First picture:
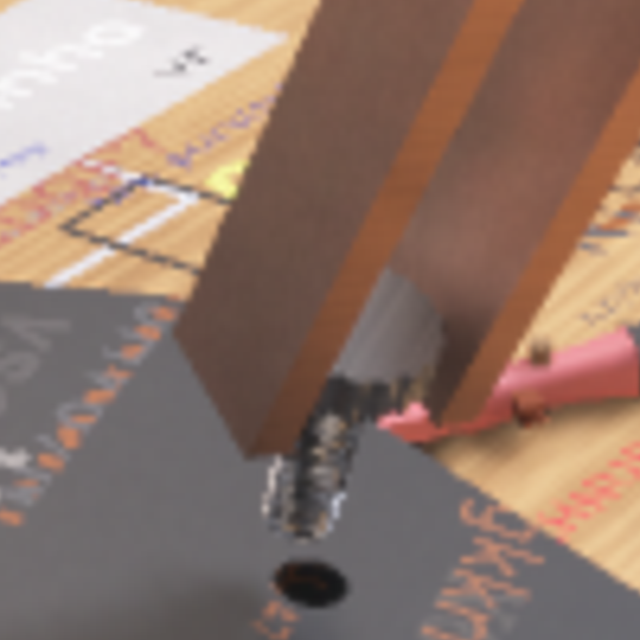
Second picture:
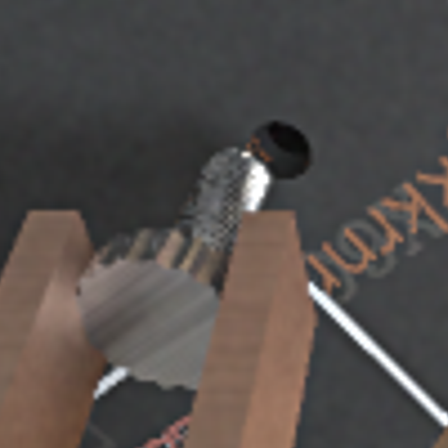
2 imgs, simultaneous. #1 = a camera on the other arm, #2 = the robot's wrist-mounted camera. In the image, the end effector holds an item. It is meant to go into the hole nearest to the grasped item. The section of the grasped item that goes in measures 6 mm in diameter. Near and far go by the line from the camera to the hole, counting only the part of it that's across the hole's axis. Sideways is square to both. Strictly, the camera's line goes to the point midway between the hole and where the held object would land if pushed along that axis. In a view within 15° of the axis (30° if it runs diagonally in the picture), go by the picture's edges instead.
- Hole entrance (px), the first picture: (310, 582)
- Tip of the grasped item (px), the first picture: (297, 517)
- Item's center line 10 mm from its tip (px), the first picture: (322, 429)
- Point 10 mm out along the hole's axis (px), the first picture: (328, 488)
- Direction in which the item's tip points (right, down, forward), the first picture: [-0.16, 0.65, 0.74]
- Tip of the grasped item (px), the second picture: (239, 174)
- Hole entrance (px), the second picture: (280, 151)
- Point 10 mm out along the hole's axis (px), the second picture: (250, 199)
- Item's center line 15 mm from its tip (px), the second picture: (186, 274)
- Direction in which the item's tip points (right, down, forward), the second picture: [0.12, -0.66, 0.74]
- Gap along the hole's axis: 7 mm
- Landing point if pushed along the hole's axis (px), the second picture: (260, 142)
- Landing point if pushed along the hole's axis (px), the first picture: (285, 581)

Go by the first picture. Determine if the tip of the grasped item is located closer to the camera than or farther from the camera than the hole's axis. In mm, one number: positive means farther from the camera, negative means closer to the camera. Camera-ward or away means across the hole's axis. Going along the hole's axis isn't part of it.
0

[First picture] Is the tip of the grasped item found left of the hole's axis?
Yes

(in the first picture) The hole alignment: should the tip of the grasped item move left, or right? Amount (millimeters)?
2 mm right

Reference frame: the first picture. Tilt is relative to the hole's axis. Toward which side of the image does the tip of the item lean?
Left

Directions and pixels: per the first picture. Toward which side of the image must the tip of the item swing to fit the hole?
Right

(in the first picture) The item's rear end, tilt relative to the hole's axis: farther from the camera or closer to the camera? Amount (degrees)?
6° closer
